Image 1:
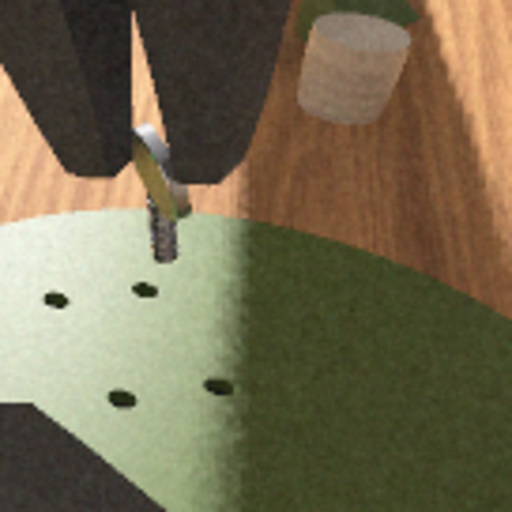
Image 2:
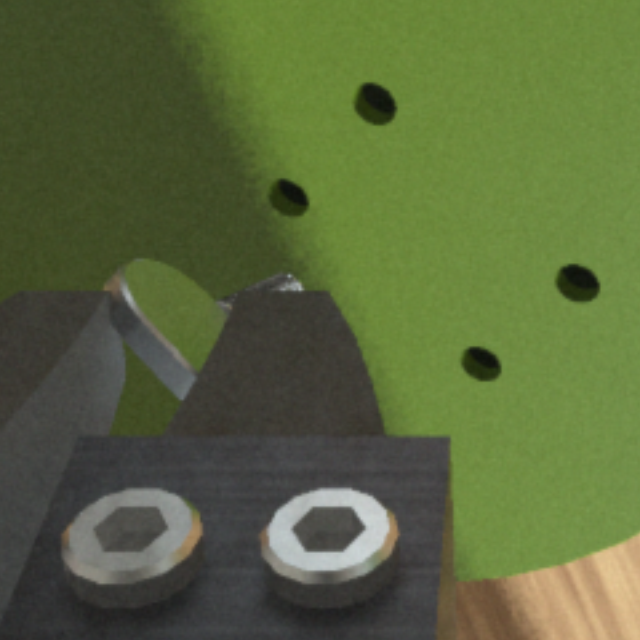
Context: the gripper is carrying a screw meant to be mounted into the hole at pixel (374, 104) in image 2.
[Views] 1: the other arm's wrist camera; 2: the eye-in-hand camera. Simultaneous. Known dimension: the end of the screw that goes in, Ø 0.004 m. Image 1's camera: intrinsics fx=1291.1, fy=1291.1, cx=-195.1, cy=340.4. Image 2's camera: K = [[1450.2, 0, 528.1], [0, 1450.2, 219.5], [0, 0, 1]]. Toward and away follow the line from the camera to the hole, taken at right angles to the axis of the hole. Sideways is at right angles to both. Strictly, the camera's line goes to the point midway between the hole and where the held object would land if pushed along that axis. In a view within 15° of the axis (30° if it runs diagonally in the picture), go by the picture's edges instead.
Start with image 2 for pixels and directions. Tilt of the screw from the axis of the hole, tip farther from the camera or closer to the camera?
farther

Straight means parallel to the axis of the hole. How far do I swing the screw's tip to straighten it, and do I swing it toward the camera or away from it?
23°, toward the camera

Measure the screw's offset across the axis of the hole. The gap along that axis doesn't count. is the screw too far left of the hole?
no

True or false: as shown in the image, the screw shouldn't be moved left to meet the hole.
False

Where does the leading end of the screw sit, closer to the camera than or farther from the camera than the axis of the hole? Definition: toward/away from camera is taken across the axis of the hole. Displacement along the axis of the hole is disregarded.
farther

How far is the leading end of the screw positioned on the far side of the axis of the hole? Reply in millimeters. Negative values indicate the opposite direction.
4.8
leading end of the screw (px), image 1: [165, 254]
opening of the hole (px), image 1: [121, 399]
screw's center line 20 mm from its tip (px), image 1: [157, 166]
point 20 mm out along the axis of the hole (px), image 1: [146, 295]
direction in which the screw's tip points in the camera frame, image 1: [0.27, 0.55, 0.79]
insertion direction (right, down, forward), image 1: [-0.04, 0.80, 0.60]
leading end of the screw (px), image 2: [284, 294]
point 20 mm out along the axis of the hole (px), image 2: [286, 208]
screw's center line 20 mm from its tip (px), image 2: [183, 343]
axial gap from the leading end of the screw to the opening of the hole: 23.8 mm
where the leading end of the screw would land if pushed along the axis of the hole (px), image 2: [386, 162]
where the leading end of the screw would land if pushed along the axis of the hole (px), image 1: [134, 376]

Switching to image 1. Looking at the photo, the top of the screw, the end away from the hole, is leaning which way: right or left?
left

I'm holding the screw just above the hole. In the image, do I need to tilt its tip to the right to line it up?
No
